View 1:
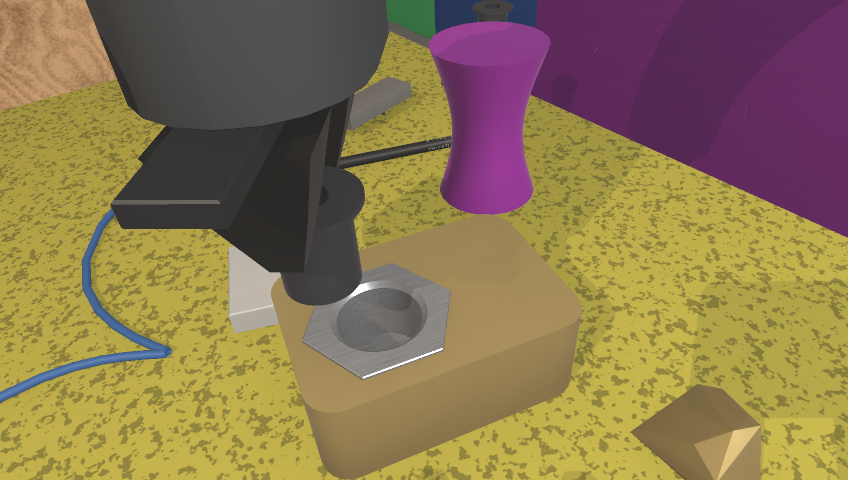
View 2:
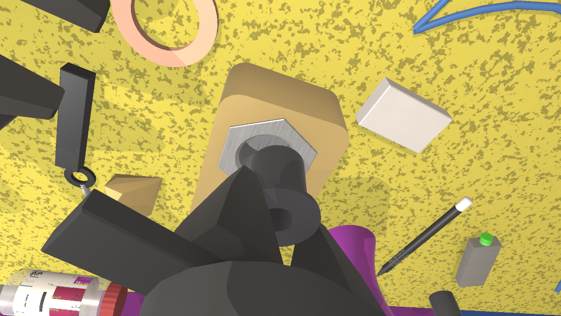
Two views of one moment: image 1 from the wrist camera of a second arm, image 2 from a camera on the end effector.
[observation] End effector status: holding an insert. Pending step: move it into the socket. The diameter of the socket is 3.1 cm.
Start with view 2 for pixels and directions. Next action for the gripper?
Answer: Move the insert 5.5 mm left and 15.5 mm away from the camera. Then guide it straight in.
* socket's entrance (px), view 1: [378, 313]
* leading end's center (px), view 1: [323, 277]
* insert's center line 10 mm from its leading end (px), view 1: [318, 254]
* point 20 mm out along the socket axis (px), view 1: [372, 272]
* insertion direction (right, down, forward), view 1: [0.05, 0.78, 0.63]
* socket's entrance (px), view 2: [266, 160]
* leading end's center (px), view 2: [277, 167]
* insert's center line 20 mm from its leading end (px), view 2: [276, 198]
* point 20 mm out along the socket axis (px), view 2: [265, 185]
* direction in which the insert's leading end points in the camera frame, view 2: [0.00, -0.63, 0.78]
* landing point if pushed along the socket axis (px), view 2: [277, 137]
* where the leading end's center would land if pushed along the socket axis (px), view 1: [334, 327]
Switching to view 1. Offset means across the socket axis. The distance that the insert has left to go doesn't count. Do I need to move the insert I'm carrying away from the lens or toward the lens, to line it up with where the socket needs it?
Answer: I need to move it away from the lens.
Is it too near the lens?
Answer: Yes
